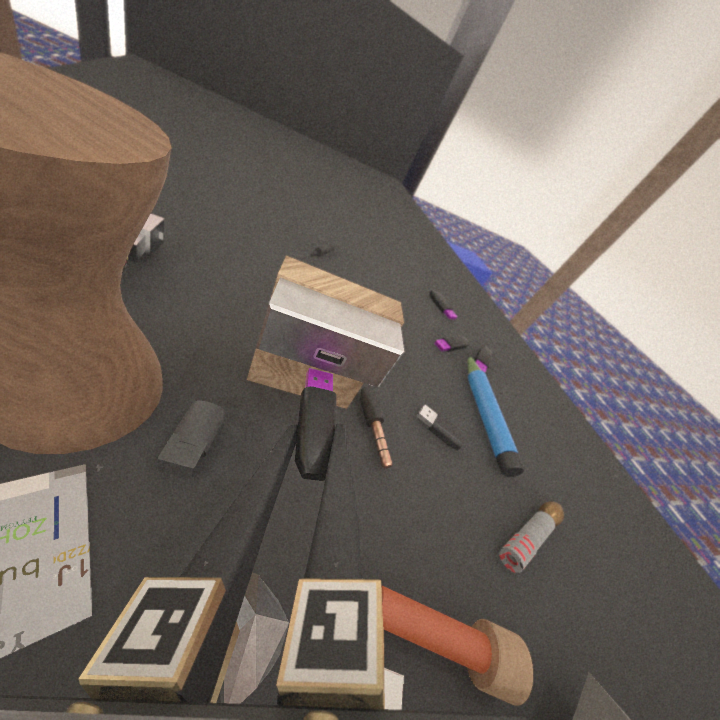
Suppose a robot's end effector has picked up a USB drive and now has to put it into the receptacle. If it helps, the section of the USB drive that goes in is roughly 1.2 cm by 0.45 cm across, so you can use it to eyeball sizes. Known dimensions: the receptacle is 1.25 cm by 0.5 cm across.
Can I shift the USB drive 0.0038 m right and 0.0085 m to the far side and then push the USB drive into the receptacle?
Not yet. That move goes the wrong way. Swing the USB drive's tail end 5 degrees left and 5 degrees to the near side, pivoting on its tip. Move the USB drive 0.0038 m right and 0.0085 m to the near side. Then push it straight in.
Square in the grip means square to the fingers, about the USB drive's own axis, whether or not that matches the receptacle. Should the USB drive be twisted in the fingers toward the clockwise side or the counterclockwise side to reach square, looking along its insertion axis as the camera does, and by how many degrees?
the counterclockwise side, 29 degrees
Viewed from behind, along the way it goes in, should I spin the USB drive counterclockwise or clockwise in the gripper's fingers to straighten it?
counterclockwise
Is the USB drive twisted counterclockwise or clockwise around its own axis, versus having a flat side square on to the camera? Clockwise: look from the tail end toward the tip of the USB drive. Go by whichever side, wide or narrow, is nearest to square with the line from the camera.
clockwise
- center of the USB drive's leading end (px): (319, 373)
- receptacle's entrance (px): (330, 357)
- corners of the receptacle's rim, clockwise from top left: (319, 349), (344, 358), (340, 365), (315, 356)
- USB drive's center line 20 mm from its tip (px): (318, 408)
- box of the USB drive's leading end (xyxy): [306, 367, 333, 378]
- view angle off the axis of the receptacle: 42 degrees
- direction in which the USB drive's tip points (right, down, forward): [-0.06, -0.73, 0.68]
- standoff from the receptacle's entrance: 0.0029 m
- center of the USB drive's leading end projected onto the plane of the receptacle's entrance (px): (320, 369)
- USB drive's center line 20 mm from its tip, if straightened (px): (314, 406)
